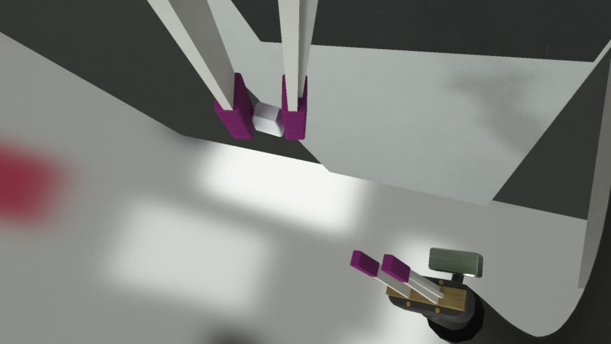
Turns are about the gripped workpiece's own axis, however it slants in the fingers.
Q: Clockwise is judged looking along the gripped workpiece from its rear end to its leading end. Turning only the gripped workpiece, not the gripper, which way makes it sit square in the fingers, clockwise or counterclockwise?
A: Counterclockwise
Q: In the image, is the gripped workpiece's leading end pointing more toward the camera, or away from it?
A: Away
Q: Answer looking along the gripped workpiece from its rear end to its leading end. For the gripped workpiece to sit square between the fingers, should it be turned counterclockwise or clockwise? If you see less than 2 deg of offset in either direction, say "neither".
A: Counterclockwise
